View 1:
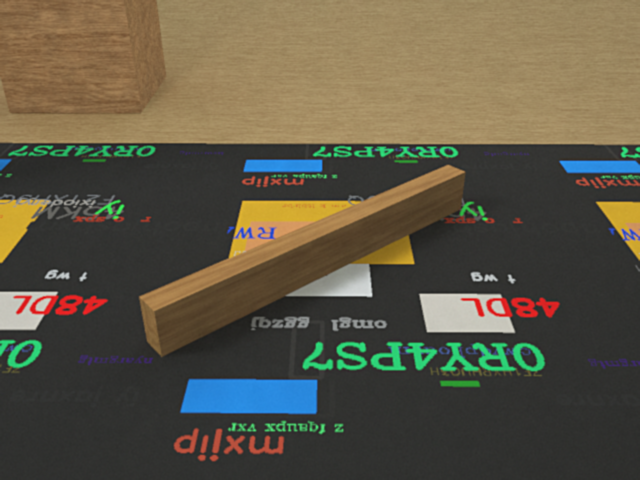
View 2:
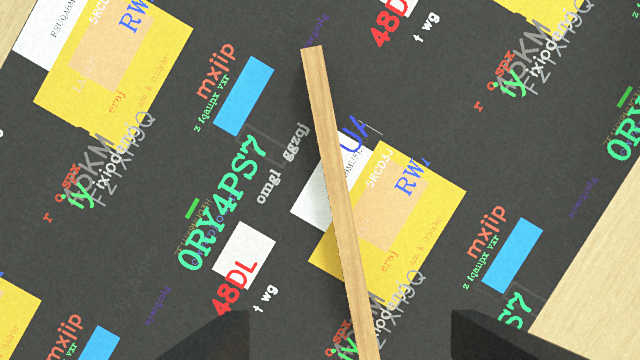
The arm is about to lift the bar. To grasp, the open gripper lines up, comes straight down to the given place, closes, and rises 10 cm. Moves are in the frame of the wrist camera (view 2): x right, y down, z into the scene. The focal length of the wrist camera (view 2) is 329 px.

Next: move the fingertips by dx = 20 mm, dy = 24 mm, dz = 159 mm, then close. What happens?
It's held firmly, and lifts cleanly.

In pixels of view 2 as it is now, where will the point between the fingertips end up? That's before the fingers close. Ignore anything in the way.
[356, 270]

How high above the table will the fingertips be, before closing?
26 mm

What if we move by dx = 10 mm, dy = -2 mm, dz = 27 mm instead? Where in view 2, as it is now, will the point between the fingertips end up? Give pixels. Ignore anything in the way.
[369, 297]

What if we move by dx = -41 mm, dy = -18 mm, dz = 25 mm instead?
[242, 259]

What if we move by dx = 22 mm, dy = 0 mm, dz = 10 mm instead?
[408, 318]

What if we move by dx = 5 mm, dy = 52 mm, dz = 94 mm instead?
[344, 345]

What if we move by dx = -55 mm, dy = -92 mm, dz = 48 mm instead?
[223, 88]

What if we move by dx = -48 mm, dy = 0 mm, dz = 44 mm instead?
[236, 287]

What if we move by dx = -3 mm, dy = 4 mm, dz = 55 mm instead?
[333, 289]

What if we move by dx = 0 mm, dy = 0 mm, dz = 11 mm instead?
[347, 318]
